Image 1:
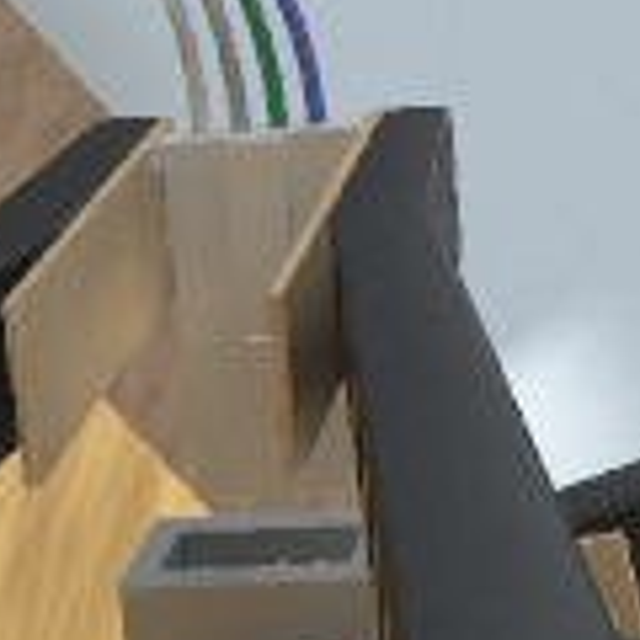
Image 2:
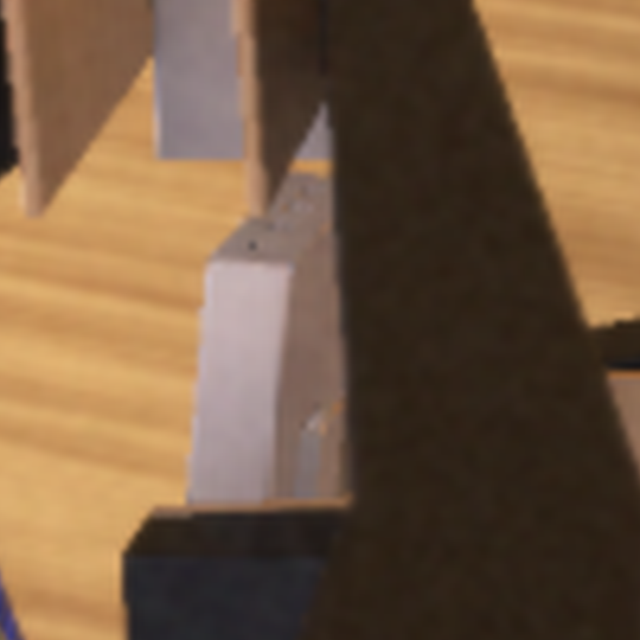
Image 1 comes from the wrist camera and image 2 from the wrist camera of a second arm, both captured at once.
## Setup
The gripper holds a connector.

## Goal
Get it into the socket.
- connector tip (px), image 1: [295, 482]
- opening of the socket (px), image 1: [262, 547]
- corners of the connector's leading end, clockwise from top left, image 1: [208, 480], [392, 460], [385, 484], [194, 505]
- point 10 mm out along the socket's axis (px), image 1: [251, 434]
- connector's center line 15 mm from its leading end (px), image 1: [277, 301]
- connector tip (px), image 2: [289, 216]
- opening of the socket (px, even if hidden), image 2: [285, 108]
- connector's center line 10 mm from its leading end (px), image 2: [276, 359]
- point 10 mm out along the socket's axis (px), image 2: [289, 253]
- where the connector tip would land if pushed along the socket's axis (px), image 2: [287, 125]
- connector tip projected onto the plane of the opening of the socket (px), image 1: [302, 552]
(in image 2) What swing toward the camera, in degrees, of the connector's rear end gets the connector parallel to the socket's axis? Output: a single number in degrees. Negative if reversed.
4
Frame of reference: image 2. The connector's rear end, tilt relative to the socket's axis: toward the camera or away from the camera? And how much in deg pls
4° away
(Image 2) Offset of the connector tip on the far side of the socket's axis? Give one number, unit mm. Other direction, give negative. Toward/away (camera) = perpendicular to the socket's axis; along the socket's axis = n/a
-3.7
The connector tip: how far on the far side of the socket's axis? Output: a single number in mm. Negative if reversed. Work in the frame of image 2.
-3.7
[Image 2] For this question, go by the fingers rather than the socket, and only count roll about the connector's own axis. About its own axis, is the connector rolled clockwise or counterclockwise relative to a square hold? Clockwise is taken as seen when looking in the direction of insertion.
counterclockwise
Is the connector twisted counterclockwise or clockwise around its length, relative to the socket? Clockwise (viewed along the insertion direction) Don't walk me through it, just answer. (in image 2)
counterclockwise
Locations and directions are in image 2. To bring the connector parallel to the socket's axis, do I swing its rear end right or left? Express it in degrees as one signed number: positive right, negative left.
6
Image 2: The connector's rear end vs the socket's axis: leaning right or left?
left
